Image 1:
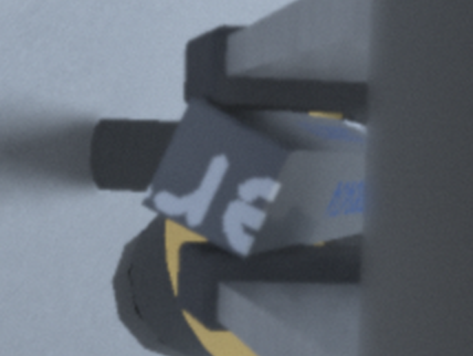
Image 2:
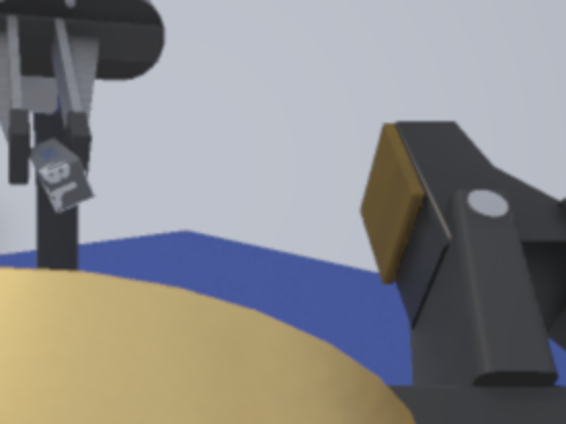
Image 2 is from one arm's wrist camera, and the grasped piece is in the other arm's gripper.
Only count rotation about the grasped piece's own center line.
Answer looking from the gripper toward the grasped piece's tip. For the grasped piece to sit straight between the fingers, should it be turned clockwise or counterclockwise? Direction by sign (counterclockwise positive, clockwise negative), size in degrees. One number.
24
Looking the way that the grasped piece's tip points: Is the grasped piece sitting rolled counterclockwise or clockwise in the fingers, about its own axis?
clockwise
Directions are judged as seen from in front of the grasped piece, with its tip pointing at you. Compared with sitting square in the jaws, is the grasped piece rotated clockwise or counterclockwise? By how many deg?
24 deg counterclockwise
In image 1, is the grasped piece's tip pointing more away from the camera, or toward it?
away
